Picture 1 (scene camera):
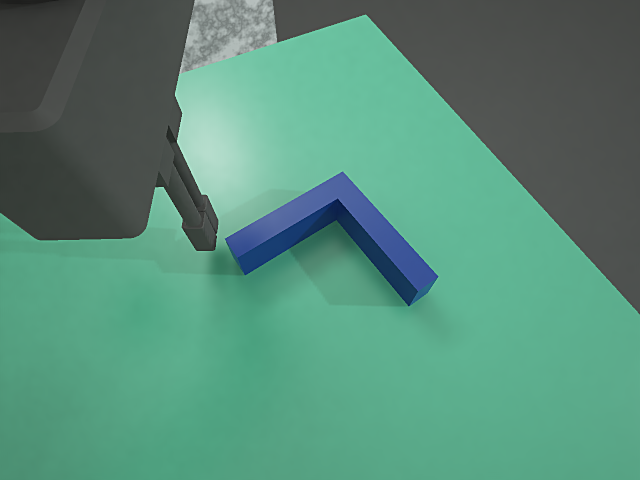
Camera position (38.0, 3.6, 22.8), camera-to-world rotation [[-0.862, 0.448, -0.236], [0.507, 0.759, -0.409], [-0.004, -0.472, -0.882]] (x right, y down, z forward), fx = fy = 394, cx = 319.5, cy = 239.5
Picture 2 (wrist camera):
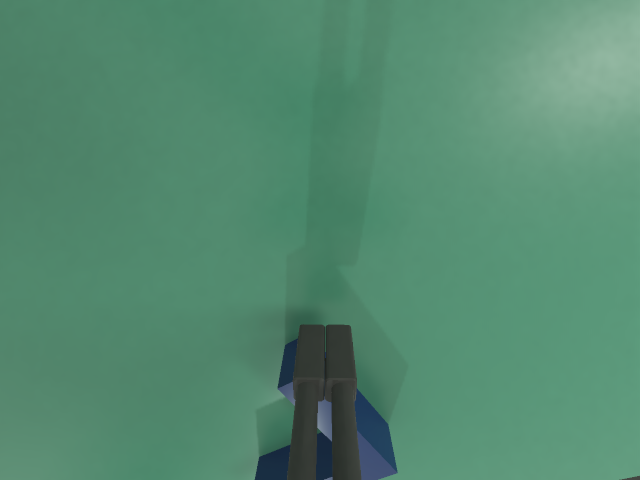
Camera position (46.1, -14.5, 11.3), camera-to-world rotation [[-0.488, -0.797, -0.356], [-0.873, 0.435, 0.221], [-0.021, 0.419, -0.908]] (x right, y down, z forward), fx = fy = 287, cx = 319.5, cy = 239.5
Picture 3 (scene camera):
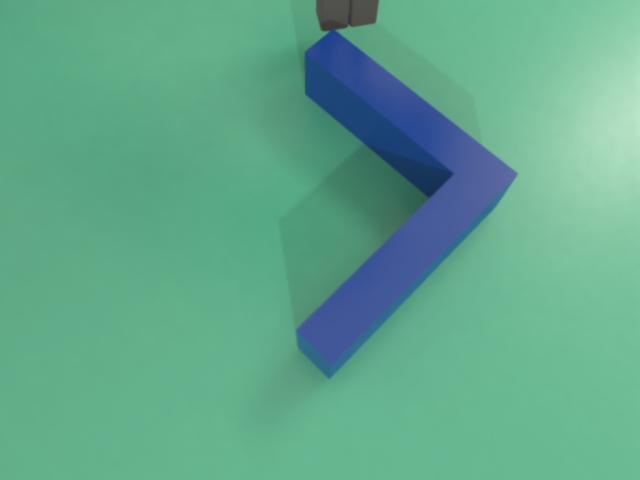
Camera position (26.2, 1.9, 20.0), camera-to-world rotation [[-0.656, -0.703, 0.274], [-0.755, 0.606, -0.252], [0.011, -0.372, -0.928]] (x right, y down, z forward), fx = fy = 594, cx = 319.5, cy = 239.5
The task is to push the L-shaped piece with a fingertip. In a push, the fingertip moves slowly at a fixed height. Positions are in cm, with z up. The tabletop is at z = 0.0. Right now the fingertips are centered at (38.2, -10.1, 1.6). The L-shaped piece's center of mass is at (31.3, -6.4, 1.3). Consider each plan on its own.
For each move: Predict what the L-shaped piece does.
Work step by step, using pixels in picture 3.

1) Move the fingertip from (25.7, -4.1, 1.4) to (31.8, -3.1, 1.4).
Center of mass: (397, 194)
Path: (466, 355) to (316, 238)
Looking along the push, its line passes 3.2 cm left of the center of mass.
Pushing on the left turns it clockwise.
Answer: It slides, and turns clockwise by about 35° (seen from above).

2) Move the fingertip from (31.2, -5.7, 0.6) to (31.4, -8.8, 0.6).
Center of mass: (397, 194)
Path: (382, 215) to (438, 161)
The line of the push goes through the center of mass.
That leaves almost no lever to turn it.
Answer: It slides along with almost no turn.
